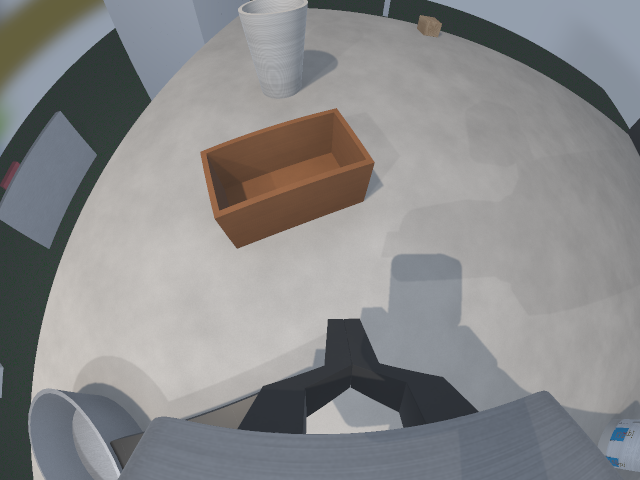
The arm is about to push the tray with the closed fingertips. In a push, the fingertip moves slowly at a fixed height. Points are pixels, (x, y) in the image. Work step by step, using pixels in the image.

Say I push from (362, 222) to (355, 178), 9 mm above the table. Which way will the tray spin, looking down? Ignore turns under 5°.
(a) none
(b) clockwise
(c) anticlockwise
Center of mass: (286, 179)
Looking along the push, its line passes 53 mm right of the center of mass.
Pushing on the right turns it counterclockwise.
Answer: c
